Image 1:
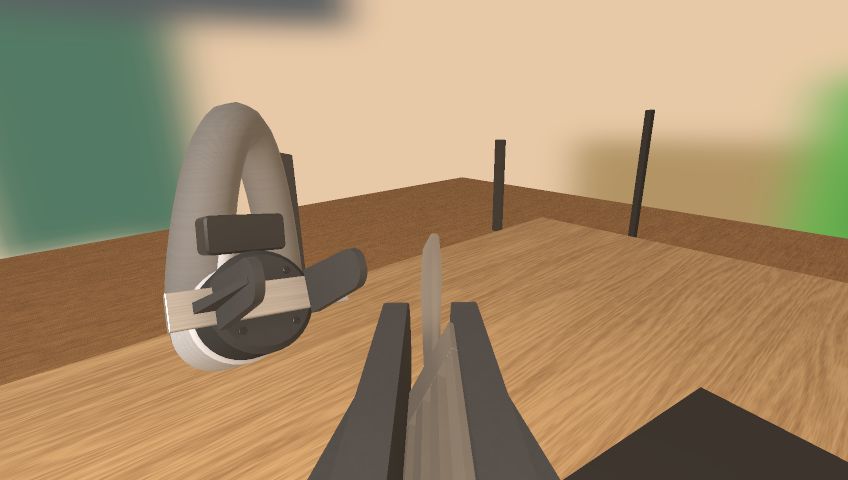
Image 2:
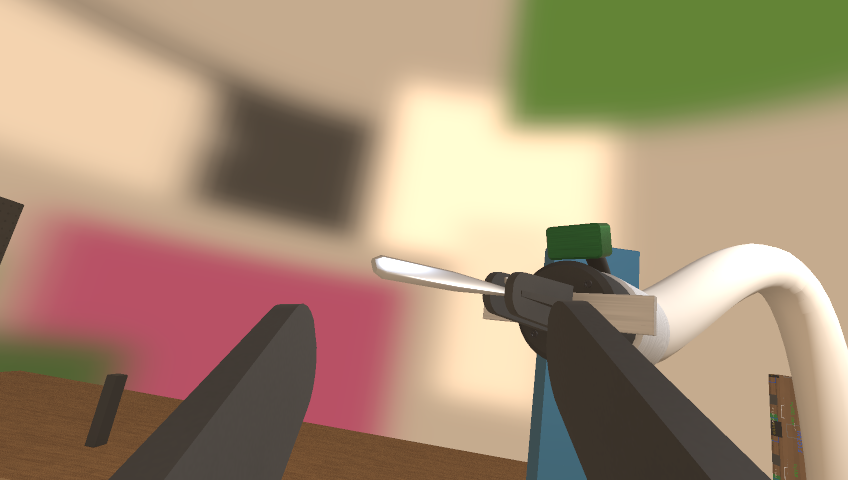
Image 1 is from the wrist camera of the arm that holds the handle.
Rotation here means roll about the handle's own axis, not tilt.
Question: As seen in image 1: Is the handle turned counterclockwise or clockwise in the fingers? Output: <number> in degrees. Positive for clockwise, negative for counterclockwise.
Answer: 27.5
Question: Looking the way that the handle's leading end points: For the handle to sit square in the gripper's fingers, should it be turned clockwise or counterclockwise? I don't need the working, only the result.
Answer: Counterclockwise
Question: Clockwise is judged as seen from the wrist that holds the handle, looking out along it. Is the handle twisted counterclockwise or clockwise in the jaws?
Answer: Clockwise
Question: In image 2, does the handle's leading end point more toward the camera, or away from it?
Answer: Toward
